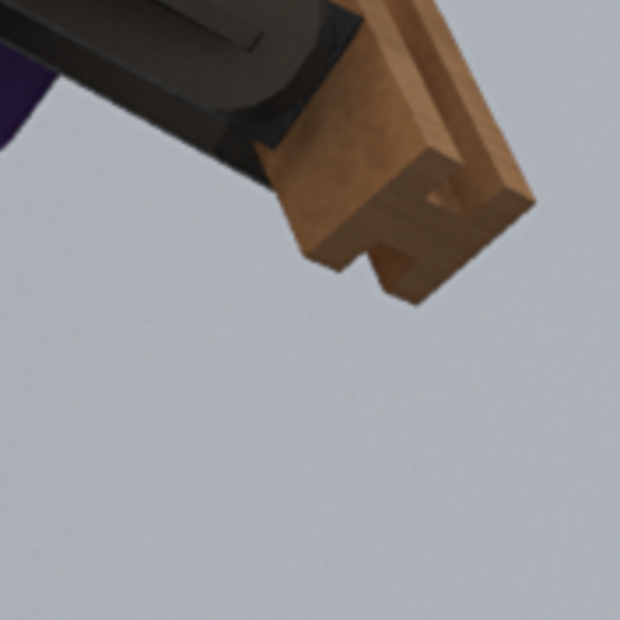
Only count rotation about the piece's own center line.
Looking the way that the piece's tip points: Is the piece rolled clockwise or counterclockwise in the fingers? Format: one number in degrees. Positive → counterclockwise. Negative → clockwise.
-12.8
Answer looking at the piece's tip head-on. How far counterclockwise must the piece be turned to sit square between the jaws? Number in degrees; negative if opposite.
-12.8
